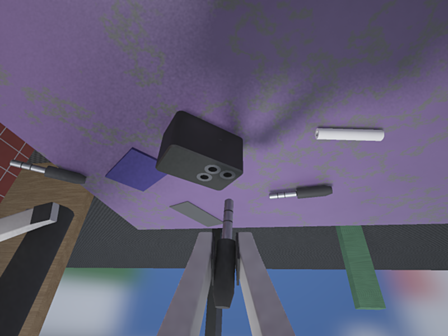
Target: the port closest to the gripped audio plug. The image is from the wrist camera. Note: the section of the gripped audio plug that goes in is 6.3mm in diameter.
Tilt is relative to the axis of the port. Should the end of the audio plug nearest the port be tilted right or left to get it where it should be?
left

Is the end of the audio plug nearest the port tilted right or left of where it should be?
right

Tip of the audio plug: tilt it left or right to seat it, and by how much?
Left by 2°

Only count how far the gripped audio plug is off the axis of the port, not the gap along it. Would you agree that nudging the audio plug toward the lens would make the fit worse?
Yes

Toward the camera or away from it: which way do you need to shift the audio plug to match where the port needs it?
Away

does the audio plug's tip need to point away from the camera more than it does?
no

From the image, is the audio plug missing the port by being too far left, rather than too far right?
No
